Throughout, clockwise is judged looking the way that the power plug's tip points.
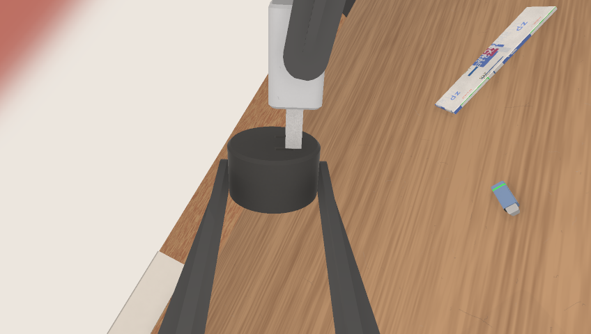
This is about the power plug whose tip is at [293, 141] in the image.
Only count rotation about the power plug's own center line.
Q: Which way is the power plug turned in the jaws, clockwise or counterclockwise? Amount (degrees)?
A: clockwise, 2 degrees
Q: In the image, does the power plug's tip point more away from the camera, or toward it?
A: away
